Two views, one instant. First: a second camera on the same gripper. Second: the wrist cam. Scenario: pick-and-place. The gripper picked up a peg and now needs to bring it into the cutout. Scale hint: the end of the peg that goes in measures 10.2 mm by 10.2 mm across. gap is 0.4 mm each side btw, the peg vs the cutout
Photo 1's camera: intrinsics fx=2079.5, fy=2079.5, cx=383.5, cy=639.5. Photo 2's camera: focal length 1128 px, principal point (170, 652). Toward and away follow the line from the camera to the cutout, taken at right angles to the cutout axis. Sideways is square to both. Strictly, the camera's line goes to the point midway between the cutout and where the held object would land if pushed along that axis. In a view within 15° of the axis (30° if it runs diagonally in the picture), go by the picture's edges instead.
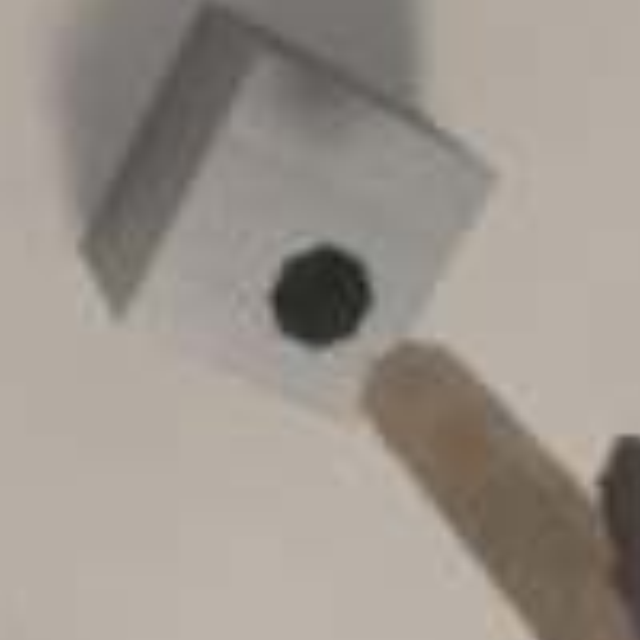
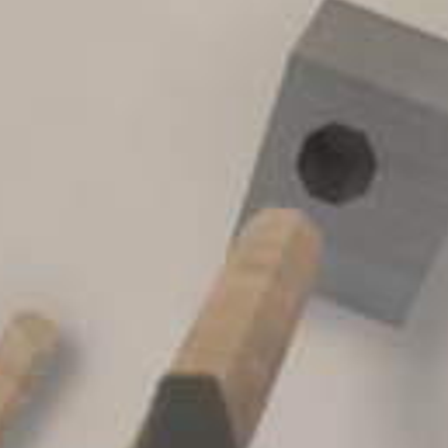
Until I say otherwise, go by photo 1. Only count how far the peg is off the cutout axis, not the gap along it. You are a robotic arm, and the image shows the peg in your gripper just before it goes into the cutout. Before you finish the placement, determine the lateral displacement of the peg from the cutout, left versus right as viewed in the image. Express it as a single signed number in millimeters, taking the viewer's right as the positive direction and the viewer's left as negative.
+1.7 mm
